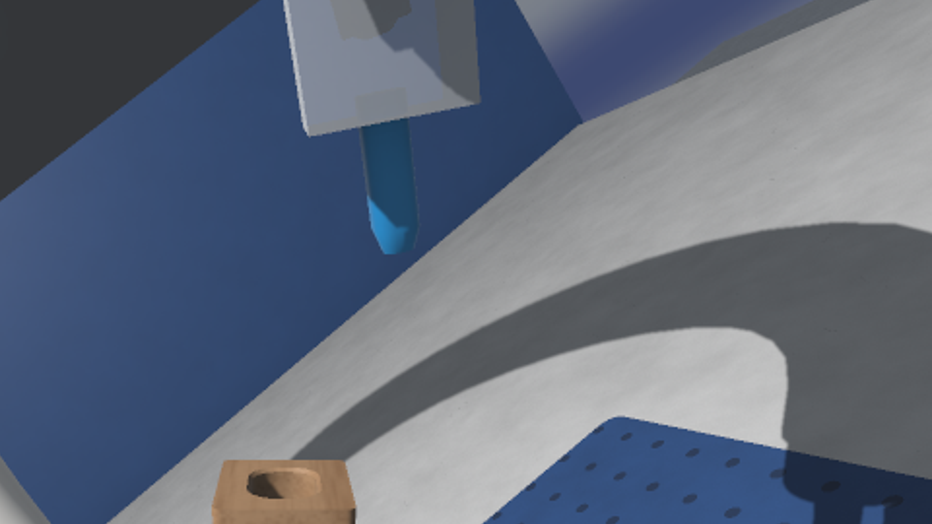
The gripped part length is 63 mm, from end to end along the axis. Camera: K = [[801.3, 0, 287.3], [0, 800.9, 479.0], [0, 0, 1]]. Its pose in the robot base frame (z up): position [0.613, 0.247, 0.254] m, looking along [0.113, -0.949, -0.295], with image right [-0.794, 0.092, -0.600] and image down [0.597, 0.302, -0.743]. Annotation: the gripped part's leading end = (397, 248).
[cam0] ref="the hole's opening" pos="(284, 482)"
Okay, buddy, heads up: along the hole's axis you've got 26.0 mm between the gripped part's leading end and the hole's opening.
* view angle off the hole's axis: 72°
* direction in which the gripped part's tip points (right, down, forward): [0.18, 0.88, 0.44]
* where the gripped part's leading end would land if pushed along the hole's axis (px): (390, 422)
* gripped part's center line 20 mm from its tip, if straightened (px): (404, 98)
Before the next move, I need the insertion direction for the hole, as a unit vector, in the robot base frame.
[0.61, 0.00, -0.80]
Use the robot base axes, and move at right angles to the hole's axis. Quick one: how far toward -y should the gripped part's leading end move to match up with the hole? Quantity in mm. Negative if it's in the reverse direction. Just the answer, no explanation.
-29
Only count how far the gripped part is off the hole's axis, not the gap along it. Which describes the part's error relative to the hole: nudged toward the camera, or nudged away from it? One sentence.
It's nudged away from the camera.
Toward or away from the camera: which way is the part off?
Away from the camera
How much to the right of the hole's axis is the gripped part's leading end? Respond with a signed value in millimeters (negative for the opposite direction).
+14
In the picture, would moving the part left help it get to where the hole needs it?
Yes
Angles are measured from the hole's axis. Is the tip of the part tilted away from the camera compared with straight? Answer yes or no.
yes
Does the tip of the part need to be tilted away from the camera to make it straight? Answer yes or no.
no
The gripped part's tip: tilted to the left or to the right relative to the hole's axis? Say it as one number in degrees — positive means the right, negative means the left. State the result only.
+10
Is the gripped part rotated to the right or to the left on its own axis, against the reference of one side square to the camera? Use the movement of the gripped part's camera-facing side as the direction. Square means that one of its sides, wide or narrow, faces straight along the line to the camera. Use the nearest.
right
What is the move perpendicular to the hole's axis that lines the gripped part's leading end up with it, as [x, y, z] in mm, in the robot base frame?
[15.2, 29.0, 11.6]
